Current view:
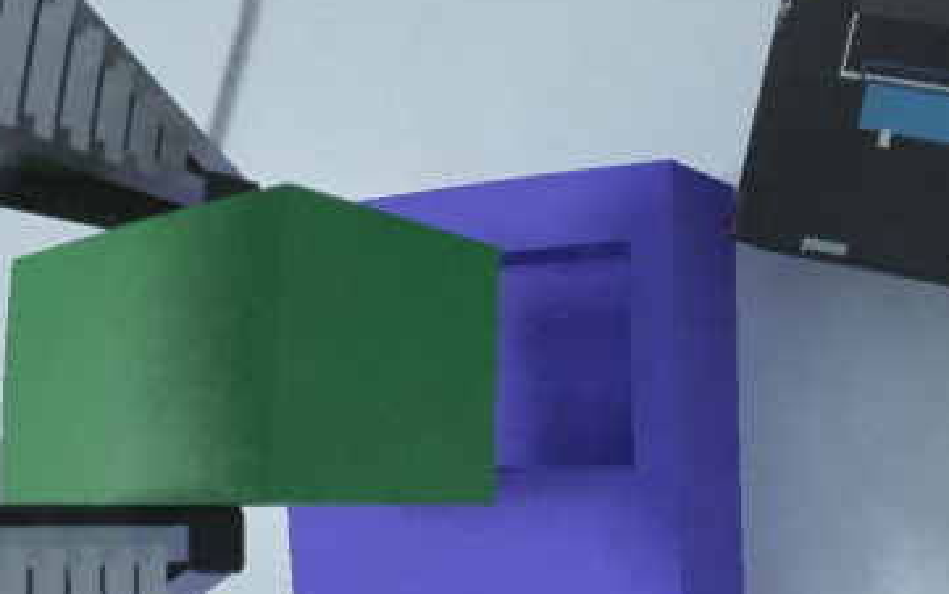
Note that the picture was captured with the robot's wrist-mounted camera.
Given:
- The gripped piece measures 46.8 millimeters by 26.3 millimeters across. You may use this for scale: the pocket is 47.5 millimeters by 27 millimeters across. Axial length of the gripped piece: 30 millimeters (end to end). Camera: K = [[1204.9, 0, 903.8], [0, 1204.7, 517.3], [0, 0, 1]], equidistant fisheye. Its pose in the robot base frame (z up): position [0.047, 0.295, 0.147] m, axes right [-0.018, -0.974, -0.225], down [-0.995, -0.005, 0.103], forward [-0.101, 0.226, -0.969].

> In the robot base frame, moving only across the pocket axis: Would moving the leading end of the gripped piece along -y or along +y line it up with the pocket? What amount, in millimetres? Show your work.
Move toward the bottom of the picture ≈ -2.7 mm, along [-1.00, 0.05, 0.00]
Move to the far side ≈ -4.1 mm, along [0.05, 1.00, 0.00]
y: -2.7 × 0.05 + -4.1 × 1.0 = -4.2 mm
So: -y, 4.2 mm
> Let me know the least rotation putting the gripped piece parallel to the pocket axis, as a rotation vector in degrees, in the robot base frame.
[5, -6, 0]
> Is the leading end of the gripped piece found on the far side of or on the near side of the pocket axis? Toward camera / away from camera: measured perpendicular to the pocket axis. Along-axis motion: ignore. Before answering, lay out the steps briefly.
Leading end at (335, 388), pocket at (461, 364)
Gap along the axis ≈ 19.9 mm
Pushed straight in, it lands at (434, 386)
Its miss has a component of 26.2 px to the far side
Scale that way ≈ 6.45 px/mm
Offset = 26.2 / 6.45 = 4.1 mm
So: Far side
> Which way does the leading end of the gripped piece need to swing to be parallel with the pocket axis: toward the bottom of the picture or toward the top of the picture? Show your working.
Leading end at (335, 388)
30 mm back along its center line: (121, 362)
If it were straight, that would be at (137, 394)
The difference has a component of 31.8 px toward the top of the picture
At about 10.85 px/mm, that's 31.8 / 10.85 = 2.9 mm
Its tail end leans asin(2.9 / 30) = 6° that way, so its leading end points toward the bottom of the picture
So: Up
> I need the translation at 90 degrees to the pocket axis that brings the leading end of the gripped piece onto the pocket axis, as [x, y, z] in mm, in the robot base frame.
[2.5, -4.2, 0.0]
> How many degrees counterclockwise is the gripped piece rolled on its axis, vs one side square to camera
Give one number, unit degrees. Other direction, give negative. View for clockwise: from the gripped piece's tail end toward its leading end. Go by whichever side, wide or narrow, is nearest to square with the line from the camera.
8
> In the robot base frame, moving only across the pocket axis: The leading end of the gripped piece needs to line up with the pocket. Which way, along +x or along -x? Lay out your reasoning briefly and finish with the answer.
Move toward the bottom of the picture ≈ -2.7 mm, along [-1.00, 0.05, 0.00]
Move to the far side ≈ -4.1 mm, along [0.05, 1.00, 0.00]
x: -2.7 × -1.0 + -4.1 × 0.05 = 2.5 mm
So: +x
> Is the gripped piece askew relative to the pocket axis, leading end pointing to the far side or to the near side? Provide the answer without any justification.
Near side
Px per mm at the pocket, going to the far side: 6.6
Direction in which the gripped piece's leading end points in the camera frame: [0.31, 0.00, 0.95]
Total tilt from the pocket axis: 8°
